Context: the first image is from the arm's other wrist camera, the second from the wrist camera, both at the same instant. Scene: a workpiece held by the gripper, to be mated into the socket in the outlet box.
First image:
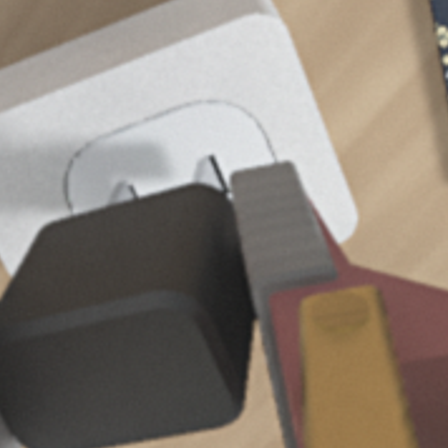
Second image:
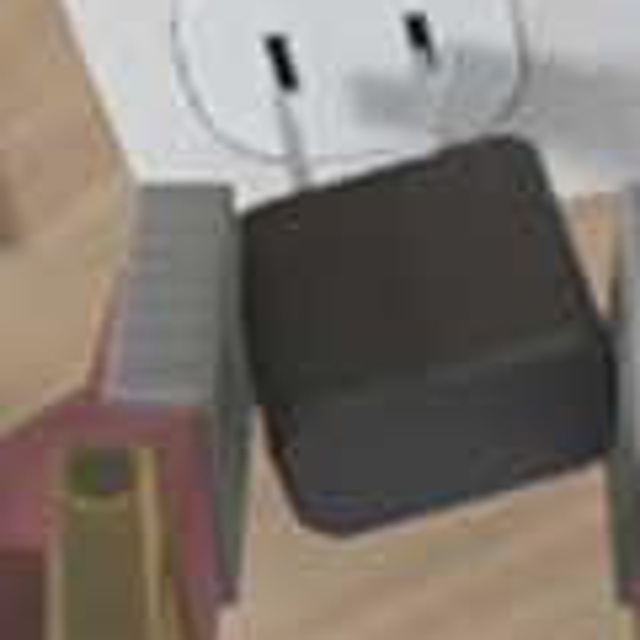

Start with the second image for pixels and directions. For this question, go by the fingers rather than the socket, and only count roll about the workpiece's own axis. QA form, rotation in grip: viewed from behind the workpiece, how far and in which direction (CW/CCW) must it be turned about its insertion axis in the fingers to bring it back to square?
10.9° CW

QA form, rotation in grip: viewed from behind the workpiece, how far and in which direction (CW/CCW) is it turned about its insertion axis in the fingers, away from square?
10.9° CCW

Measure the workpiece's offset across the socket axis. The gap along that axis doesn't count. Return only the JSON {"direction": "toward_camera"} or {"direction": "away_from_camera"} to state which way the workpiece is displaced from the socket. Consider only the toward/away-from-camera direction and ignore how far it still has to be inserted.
{"direction": "away_from_camera"}

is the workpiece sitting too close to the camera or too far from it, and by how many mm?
too far from the camera, 2.3 mm

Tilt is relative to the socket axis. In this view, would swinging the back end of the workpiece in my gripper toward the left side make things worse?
No

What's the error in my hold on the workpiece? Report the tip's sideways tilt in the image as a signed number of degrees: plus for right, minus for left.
-12.2°
